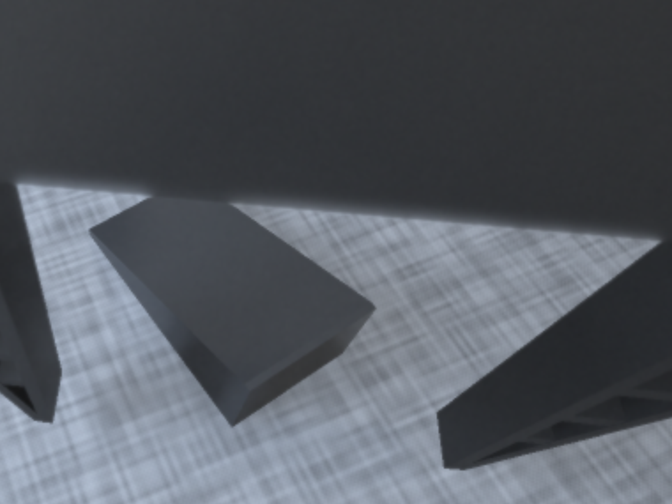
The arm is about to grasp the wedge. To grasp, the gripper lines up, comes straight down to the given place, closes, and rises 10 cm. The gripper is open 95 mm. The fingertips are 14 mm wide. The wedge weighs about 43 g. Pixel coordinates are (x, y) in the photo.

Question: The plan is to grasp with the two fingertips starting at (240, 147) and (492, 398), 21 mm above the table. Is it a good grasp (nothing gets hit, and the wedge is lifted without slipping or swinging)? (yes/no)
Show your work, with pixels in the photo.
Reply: Way in: clear.
Between the pads: nothing. They close 3 mm to the side of it.
Answer: no
